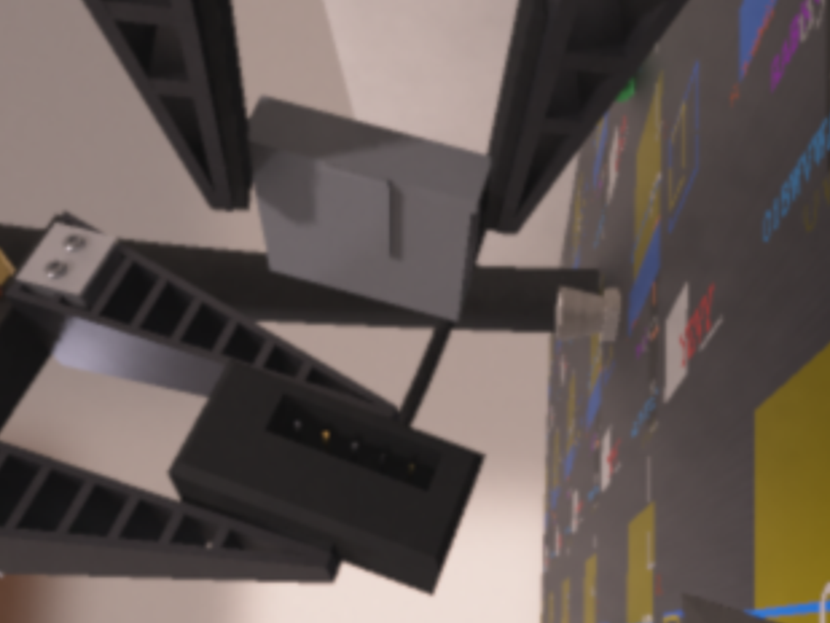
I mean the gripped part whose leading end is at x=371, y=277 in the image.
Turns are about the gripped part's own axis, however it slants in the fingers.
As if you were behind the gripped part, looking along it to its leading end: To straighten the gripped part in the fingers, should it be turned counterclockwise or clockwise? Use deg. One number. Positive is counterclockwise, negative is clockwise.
+16
